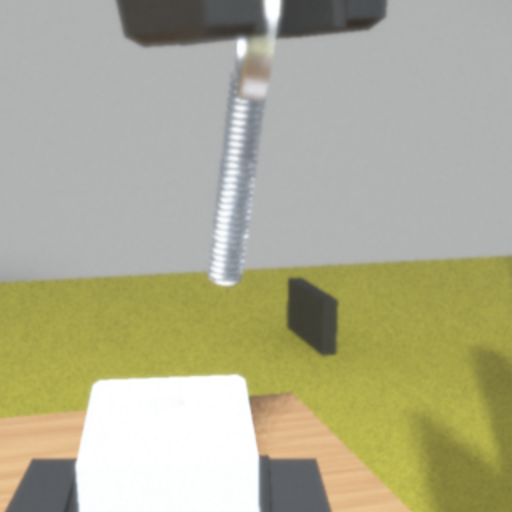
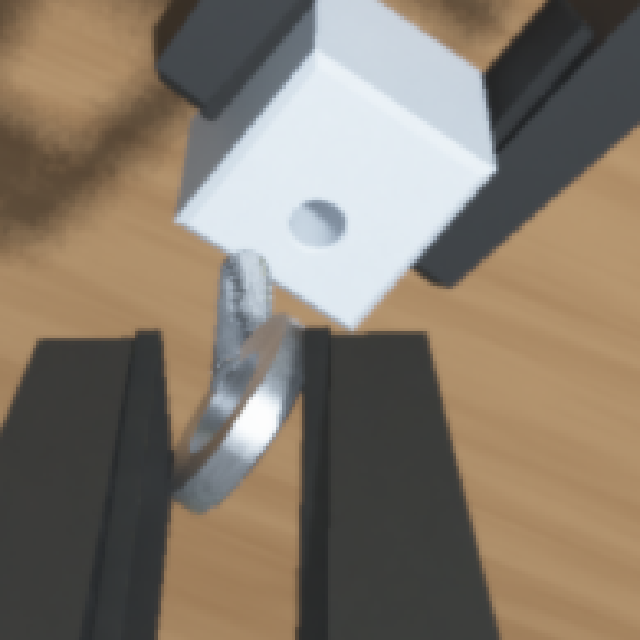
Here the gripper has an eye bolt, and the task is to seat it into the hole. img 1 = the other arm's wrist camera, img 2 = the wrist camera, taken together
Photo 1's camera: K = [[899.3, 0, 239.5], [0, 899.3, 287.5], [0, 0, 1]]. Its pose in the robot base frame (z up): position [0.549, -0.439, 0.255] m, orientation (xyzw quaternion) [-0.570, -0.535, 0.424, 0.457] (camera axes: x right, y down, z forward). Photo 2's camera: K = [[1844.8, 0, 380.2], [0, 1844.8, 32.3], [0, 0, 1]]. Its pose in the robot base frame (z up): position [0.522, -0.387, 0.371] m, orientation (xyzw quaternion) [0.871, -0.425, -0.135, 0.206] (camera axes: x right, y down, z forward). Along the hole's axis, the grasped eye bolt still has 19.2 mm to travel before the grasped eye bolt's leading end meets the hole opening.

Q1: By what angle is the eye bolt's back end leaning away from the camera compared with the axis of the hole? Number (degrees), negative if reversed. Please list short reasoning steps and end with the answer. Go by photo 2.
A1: Tip at (245, 273)
30 mm back along its center line: (240, 392)
If it were straight, that would be at (227, 475)
The difference has a component of 76.4 px closer to the camera
At about 10.28 px/mm, that's 76.4 / 10.28 = 7.4 mm
Its back end leans asin(7.4 / 30) = 14° that way, so its tip points farther from the camera
Answer: -14
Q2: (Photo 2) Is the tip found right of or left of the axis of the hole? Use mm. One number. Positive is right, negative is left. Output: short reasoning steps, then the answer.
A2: Tip at (245, 273), hole at (317, 226)
Gap along the axis ≈ 19.2 mm
Pushed straight in, it lands at (254, 174)
Its miss has a component of 65.1 px left
Scale that way ≈ 9.54 px/mm
Offset = 65.1 / 9.54 = 6.8 mm
Answer: -6.8
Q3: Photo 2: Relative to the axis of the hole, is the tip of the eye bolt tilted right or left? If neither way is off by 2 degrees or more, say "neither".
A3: neither
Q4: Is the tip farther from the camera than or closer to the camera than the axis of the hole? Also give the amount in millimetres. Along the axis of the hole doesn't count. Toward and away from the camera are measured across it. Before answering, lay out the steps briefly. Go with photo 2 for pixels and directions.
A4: Photo 2: tip at (245, 273), hole at (317, 226)
Photo 1: tip at (224, 277), hole at (165, 401)
Let g be the gap along the axis, d the offset away from photo 2's camera, and s the offset to the right in photo 2
s ≈ -6.8 mm
In photo 2 it looks 4.6 mm out along the axis: 0.51 g + 0.86 d + 0.03 s = 4.6
In photo 1 it looks 16.7 mm out along the axis: 0.9 g + 0.37 d - 0.22 s = 16.7
Solving: g = 19.3 mm, d = -5.9 mm
Answer: Closer, 5.9 mm
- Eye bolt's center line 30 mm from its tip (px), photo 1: (250, 66)
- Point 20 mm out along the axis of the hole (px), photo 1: (160, 271)
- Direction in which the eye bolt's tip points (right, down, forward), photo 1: [-0.12, 0.85, 0.51]
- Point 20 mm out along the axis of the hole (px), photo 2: (314, 333)
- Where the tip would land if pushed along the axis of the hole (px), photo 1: (226, 402)
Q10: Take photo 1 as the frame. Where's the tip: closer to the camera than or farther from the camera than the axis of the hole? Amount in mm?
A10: Closer, 1.1 mm
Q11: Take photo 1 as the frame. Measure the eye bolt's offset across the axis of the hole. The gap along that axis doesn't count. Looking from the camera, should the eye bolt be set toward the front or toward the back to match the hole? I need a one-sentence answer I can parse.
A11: It should be set toward the back.
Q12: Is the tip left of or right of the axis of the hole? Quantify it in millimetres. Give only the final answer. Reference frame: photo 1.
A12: Right, 8.9 mm
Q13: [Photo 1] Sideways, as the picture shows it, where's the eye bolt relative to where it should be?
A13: Too far right
